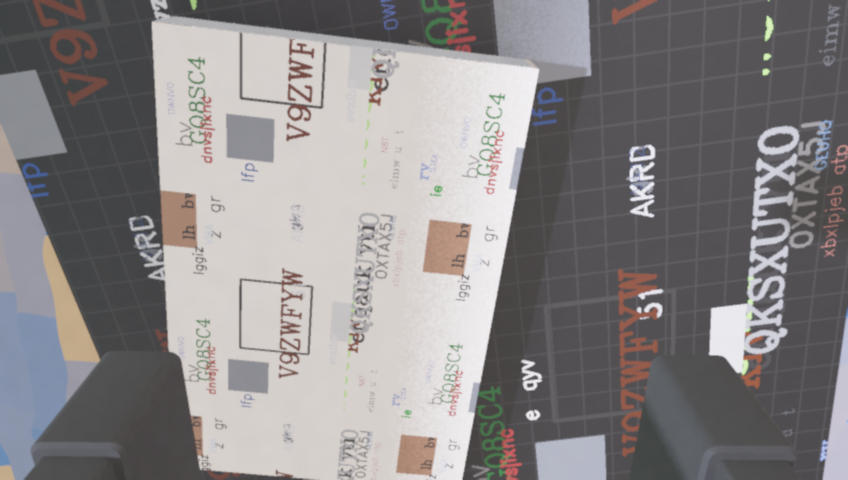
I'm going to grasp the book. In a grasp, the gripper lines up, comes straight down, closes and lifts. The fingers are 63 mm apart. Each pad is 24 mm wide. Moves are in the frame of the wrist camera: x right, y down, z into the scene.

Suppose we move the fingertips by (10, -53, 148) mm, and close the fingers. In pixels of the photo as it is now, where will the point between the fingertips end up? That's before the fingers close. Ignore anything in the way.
(446, 172)

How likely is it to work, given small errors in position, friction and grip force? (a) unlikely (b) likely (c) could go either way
a

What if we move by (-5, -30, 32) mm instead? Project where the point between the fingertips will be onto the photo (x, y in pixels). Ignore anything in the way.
(389, 223)

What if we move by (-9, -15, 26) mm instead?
(367, 307)

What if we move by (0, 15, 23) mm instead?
(417, 478)
